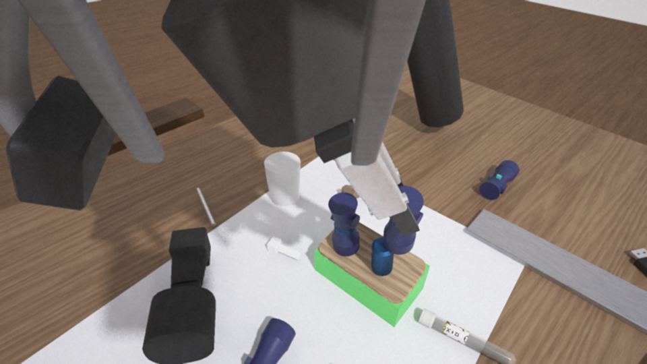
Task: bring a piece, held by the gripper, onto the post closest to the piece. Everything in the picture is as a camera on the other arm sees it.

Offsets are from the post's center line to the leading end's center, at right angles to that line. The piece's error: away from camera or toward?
Away from the camera.
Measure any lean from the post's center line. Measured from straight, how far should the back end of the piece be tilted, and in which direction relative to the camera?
8°, away from the camera
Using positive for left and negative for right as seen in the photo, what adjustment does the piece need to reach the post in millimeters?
+10.0 mm
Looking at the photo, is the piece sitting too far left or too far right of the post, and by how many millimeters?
Too far right, 10.0 mm
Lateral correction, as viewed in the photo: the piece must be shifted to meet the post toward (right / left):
Left
